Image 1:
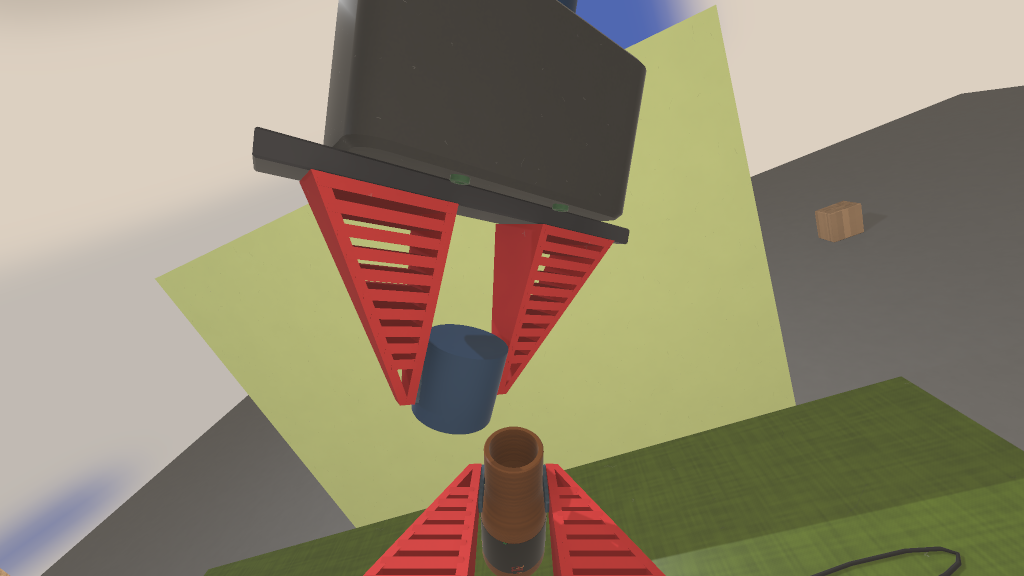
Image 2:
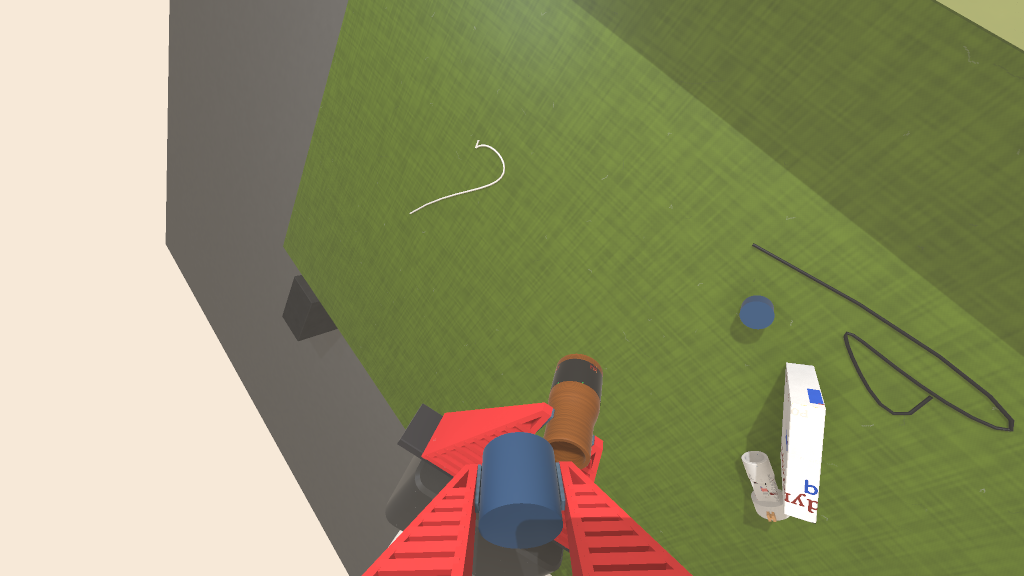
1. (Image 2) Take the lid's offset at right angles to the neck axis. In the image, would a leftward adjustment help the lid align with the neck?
No

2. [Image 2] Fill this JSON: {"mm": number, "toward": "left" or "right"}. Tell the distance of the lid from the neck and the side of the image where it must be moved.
{"mm": 17, "toward": "right"}

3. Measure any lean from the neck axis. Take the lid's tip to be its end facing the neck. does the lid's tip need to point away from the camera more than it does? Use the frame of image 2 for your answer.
no

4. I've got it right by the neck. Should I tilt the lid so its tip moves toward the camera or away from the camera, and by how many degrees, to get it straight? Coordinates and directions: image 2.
Tip toward the camera, 2°

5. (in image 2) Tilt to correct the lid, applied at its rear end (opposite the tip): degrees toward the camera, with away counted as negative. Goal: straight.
-2°

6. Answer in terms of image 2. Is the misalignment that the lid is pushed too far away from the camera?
No

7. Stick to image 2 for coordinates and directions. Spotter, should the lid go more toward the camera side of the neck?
No

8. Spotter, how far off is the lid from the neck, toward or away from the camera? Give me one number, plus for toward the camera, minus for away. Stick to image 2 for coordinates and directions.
+11 mm

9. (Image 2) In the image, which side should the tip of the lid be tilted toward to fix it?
Right
